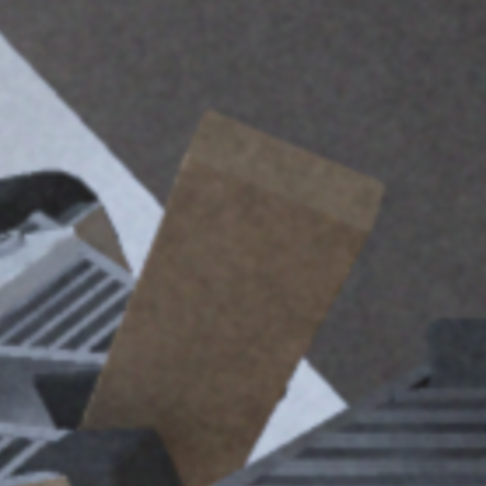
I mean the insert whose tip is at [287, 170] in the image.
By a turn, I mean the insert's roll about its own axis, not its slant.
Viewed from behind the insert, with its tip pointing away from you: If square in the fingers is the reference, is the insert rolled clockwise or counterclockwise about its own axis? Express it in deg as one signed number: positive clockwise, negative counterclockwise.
21

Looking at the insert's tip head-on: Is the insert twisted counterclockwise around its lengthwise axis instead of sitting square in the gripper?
yes

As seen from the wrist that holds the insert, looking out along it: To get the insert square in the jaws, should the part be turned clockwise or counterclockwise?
counterclockwise
